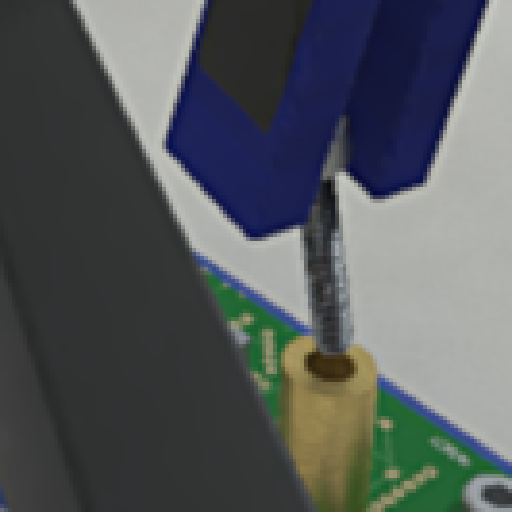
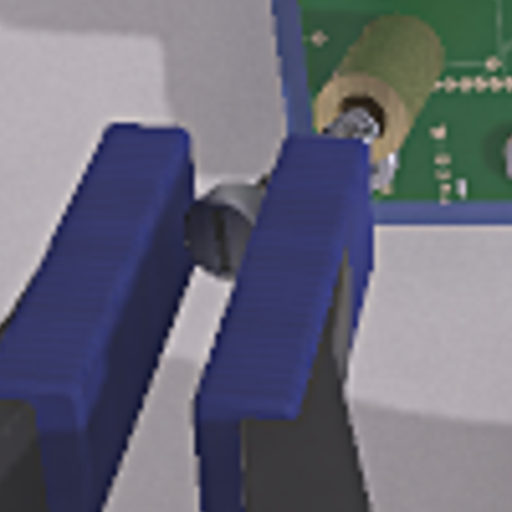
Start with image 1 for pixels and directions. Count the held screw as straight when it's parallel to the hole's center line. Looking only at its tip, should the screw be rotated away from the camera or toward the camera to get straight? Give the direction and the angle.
Toward the camera, 7.4°
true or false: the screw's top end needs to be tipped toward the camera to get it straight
false
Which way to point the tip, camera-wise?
Toward the camera.
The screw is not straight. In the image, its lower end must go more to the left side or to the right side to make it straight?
left
